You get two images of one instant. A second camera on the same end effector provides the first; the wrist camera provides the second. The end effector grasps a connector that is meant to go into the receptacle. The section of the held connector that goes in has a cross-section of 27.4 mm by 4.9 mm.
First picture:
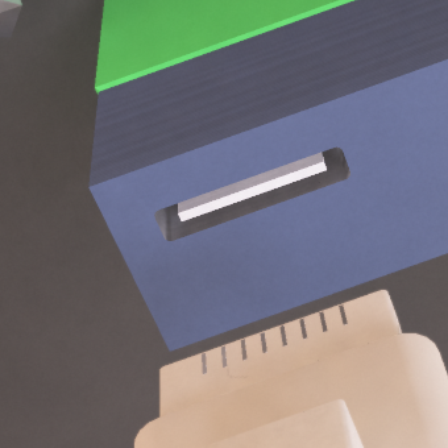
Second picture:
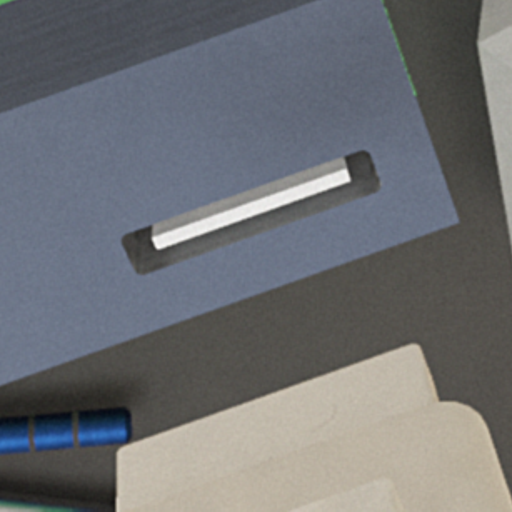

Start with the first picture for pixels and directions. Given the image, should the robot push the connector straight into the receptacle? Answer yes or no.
Yes. It's lined up and straight, so guide it straight in.
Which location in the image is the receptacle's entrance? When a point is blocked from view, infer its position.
[252, 194]
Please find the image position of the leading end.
[278, 342]
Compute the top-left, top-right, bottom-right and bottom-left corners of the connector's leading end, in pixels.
[158, 366], [385, 286], [397, 319], [173, 397]
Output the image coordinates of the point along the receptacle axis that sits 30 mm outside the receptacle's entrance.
[273, 325]
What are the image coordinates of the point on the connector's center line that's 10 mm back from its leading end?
[288, 402]
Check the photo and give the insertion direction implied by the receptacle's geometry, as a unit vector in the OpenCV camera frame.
[-0.13, -0.41, 0.90]
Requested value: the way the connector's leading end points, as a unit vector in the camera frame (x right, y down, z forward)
[-0.13, -0.41, 0.90]
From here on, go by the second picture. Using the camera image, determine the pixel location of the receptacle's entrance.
[251, 213]
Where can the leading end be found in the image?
[275, 415]
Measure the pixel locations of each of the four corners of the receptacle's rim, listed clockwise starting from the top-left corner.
[118, 236], [368, 147], [383, 189], [137, 277]
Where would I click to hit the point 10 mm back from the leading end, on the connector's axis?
[286, 494]
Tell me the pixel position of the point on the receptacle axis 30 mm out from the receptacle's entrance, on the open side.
[275, 387]
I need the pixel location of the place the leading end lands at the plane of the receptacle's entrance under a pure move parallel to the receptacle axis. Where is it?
[249, 214]
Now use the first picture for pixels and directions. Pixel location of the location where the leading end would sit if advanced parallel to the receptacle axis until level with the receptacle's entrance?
[254, 193]
